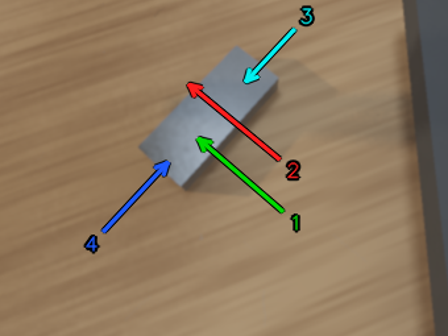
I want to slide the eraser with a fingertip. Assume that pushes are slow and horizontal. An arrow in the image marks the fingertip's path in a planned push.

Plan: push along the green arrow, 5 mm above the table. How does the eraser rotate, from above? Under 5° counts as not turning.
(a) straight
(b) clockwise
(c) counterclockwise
b
